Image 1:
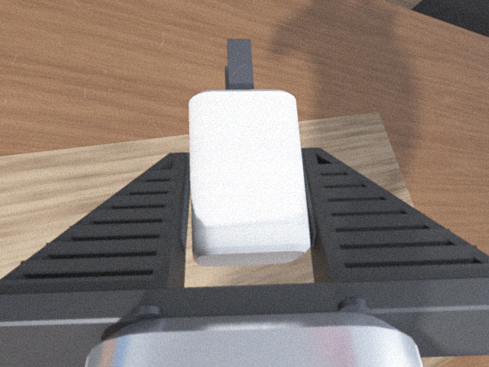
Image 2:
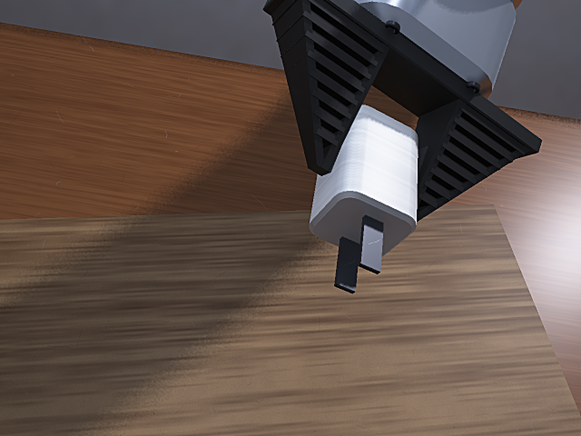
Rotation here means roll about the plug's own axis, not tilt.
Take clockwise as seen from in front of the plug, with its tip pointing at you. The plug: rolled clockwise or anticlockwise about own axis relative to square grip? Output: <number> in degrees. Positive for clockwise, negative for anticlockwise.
-6
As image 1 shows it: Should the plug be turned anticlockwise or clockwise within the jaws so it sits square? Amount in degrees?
6° anticlockwise
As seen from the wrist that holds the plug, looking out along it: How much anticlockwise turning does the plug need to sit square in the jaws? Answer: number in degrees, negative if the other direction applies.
6
